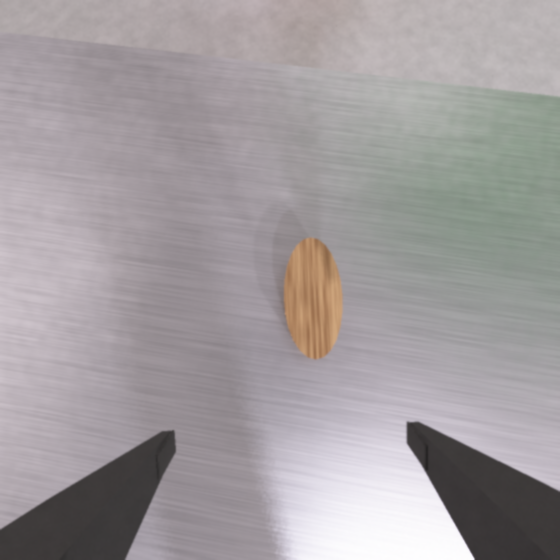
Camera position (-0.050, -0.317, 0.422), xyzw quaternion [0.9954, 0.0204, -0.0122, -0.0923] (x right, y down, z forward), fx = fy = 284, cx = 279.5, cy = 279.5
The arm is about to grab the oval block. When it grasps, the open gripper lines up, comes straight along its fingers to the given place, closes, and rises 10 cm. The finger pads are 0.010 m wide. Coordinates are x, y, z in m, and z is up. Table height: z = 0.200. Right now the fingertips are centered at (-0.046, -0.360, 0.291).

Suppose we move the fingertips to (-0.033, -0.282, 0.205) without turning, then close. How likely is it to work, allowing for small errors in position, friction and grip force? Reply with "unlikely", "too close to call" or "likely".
likely

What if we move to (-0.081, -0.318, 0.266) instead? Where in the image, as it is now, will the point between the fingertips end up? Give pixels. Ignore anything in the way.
(227, 332)

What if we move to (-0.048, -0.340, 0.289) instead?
(288, 385)

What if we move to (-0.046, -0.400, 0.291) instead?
(286, 545)

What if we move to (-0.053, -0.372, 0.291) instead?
(273, 465)

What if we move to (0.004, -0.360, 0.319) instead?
(448, 476)

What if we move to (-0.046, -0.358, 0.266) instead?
(289, 414)

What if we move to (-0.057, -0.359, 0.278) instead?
(266, 423)
